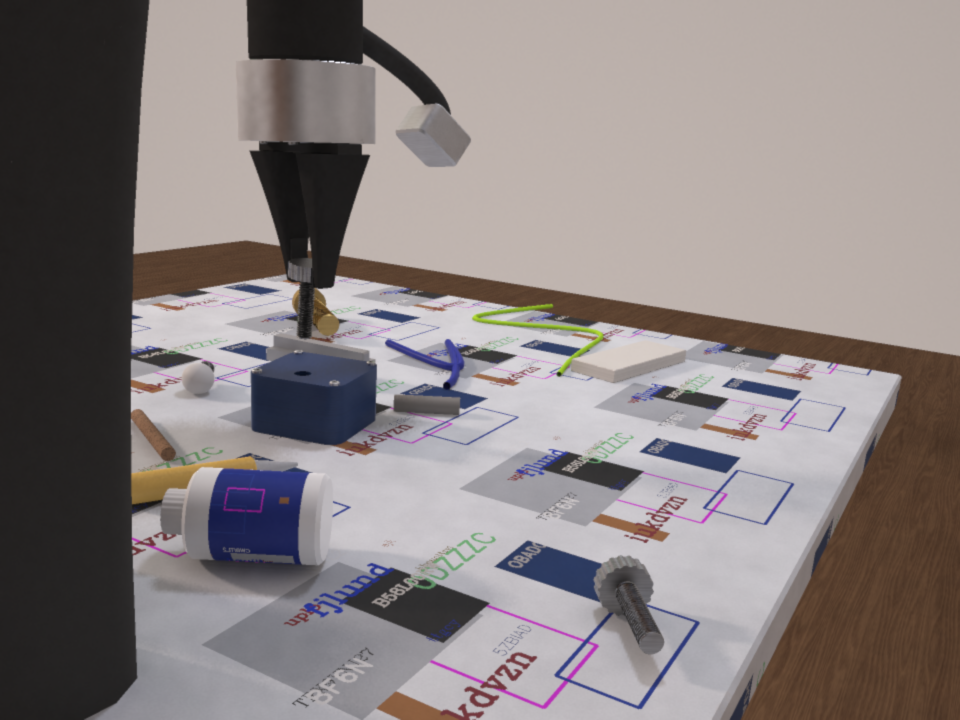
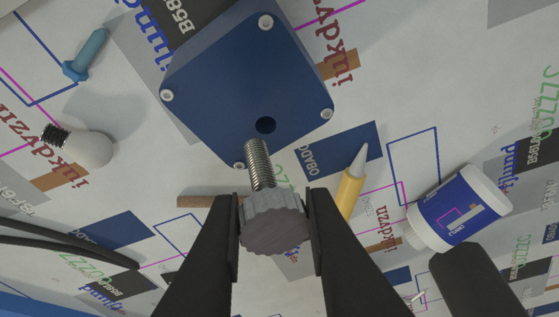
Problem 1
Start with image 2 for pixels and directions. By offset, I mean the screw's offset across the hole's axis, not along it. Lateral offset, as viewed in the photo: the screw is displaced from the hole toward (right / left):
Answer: Left
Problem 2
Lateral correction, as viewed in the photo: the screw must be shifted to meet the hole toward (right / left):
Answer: Right
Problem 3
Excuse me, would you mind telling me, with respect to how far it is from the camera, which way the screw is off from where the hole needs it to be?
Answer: Too near the camera
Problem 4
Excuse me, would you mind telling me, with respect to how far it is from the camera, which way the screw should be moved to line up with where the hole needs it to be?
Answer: Farther from the camera
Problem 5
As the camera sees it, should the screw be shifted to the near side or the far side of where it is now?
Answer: the far side
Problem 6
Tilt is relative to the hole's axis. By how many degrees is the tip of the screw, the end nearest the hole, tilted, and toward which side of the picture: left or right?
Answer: 6° to the left
